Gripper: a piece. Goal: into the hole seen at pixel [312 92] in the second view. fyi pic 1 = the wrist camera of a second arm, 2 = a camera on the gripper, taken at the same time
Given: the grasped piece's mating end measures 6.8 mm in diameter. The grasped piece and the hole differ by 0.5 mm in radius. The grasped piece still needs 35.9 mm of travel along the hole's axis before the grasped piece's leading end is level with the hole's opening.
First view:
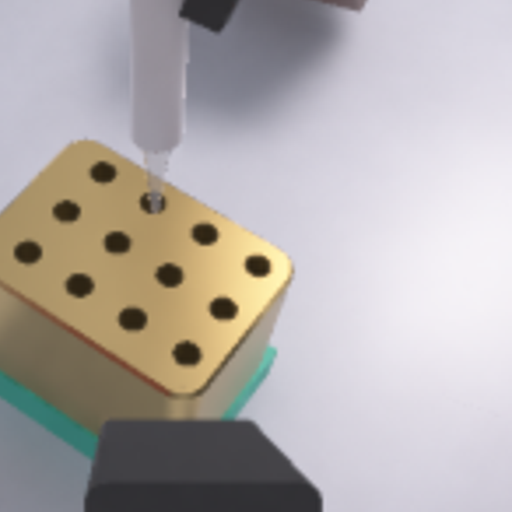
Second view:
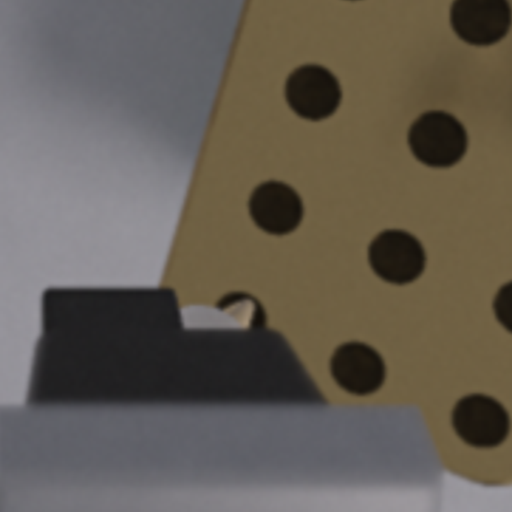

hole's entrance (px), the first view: [79, 285]
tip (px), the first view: [154, 212]
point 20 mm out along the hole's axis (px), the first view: [82, 240]
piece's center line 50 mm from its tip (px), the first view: [159, 29]
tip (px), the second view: [247, 305]
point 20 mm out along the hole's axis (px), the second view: [266, 130]
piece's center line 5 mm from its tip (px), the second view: [238, 316]
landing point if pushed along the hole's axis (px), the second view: [331, 214]
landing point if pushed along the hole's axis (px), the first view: [141, 295]
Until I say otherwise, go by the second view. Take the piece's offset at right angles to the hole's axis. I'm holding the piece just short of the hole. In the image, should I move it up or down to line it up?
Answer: up
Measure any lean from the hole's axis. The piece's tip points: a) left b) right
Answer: a
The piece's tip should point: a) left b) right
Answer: b
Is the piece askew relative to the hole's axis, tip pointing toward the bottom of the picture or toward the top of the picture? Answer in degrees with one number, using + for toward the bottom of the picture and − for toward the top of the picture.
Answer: 7
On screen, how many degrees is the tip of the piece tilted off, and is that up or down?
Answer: 7°, down
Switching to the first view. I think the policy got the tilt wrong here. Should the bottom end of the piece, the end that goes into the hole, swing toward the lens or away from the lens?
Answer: away
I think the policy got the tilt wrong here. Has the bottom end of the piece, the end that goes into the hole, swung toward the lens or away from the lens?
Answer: toward
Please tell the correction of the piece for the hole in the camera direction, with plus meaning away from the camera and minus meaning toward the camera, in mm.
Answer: +1.3 mm
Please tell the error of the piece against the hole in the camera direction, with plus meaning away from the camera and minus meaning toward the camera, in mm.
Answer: -1.3 mm
